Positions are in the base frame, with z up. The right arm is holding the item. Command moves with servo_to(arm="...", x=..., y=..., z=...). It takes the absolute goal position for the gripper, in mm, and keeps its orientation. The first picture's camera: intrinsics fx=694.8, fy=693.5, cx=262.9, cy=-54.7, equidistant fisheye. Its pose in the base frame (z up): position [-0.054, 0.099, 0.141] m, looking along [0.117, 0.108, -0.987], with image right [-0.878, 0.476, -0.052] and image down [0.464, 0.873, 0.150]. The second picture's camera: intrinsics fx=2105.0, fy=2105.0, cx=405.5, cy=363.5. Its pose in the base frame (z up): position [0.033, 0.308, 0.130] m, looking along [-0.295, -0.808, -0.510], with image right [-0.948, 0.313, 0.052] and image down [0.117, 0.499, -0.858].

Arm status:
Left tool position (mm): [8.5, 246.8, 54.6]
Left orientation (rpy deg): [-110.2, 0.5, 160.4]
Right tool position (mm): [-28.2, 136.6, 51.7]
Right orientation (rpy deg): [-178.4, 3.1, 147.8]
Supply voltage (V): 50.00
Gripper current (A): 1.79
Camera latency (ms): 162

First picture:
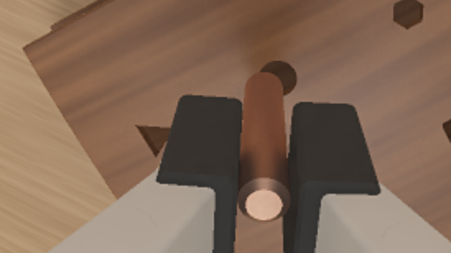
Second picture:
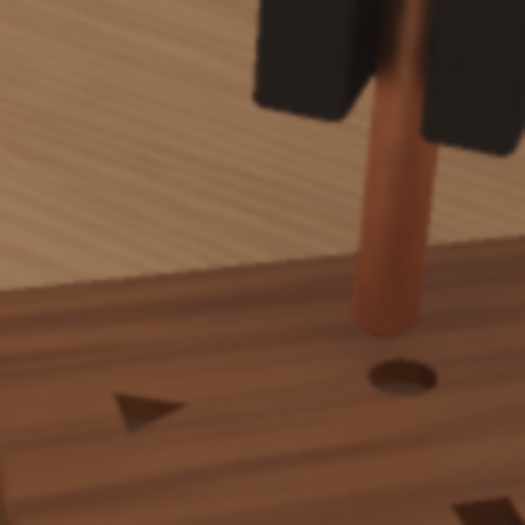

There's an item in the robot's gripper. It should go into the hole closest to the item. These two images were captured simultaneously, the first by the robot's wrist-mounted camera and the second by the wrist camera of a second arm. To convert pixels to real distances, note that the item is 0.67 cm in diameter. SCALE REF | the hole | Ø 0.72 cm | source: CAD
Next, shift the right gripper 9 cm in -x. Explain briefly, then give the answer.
Now at [-28.2, 136.6, 51.7]
Move by [-90.0, 0.0, 0.0]
x: -28.2 - 90.0 = -118.2
y: 136.6 + 0.0 = 136.6
z: 51.7 + 0.0 = 51.7
=> servo_to(arm="right", x=-118.2, y=136.6, z=51.7)
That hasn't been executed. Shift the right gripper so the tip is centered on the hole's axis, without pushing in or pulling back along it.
servo_to(arm="right", x=-30.1, y=138.0, z=51.7)
